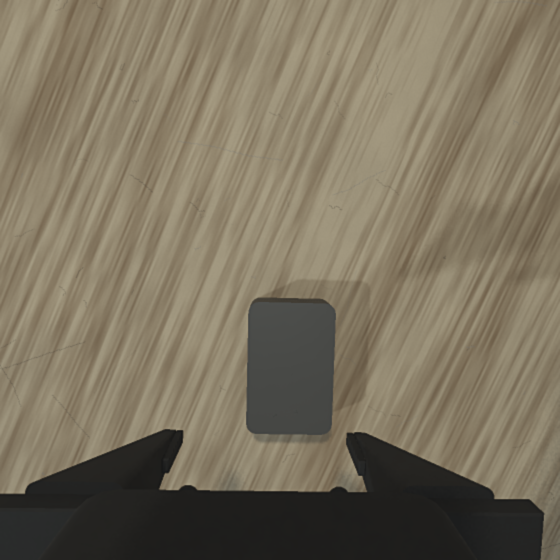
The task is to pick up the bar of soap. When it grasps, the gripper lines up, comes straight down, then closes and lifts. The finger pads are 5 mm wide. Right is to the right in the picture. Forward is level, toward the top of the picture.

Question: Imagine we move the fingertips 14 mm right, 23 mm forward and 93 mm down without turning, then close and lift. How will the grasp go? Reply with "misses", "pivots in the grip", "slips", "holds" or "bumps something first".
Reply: holds

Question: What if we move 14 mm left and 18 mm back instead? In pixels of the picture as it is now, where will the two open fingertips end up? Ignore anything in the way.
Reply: (147, 482) and (308, 484)

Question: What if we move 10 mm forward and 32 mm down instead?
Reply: (198, 380) and (332, 383)

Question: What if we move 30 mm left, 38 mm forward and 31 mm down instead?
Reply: (129, 320) and (266, 323)

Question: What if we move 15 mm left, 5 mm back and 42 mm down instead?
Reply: (171, 404) and (297, 406)
